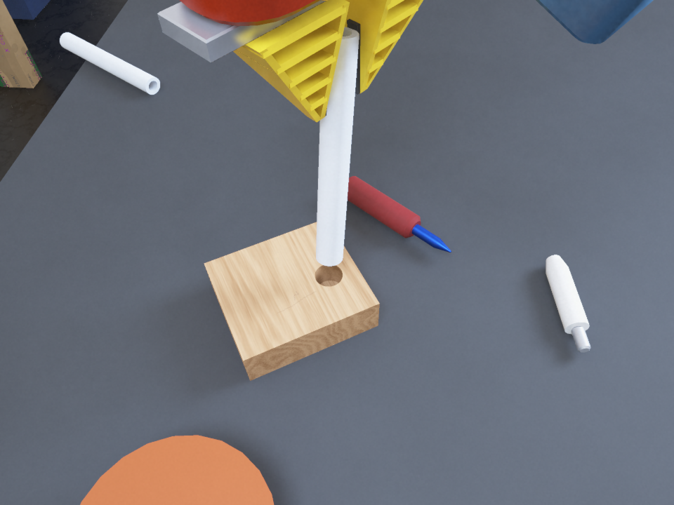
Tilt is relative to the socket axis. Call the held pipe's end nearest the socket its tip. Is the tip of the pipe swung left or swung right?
It's swung left.
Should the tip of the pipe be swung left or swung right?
It should be swung right.
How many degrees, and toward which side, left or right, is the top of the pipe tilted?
5 degrees, right
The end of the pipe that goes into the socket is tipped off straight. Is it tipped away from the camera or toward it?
toward
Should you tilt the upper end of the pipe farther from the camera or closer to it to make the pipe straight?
closer
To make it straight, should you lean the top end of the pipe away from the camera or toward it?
toward
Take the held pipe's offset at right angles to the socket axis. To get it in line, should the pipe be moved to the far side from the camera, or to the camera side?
To the far side from the camera, 1 mm.
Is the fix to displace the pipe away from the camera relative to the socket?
Yes
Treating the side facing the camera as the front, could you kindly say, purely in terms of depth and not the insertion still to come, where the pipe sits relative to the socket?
In front of it
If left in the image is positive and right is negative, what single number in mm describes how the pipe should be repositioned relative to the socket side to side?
+1 mm
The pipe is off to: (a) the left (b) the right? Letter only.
b
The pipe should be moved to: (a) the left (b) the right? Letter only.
a
